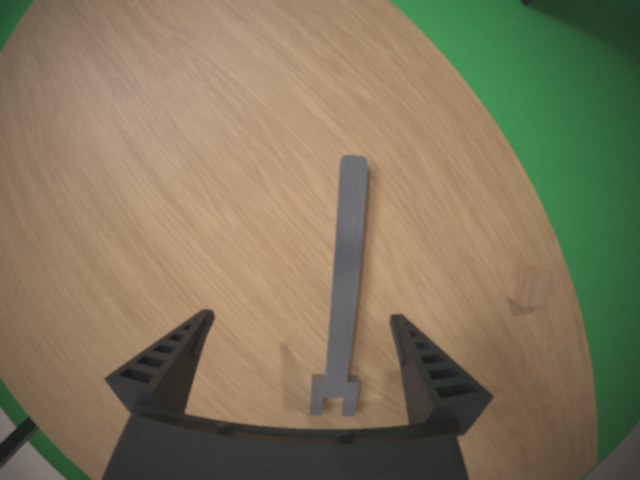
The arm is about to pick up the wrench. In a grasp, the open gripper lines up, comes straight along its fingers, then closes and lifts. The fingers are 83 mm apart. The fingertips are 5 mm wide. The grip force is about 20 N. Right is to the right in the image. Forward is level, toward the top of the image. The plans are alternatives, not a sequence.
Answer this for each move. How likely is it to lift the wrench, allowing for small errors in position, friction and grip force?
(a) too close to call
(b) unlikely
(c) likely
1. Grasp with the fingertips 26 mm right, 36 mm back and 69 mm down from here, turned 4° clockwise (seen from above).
a
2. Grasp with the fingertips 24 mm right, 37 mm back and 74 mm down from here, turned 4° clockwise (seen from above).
c
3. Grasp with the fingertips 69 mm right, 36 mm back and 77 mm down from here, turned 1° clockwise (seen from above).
b
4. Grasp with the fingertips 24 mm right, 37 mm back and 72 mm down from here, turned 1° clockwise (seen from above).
c
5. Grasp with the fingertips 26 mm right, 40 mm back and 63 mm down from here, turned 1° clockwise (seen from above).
b
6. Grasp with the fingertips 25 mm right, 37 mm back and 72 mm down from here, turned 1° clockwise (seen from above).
c
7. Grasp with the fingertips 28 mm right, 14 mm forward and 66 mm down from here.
b
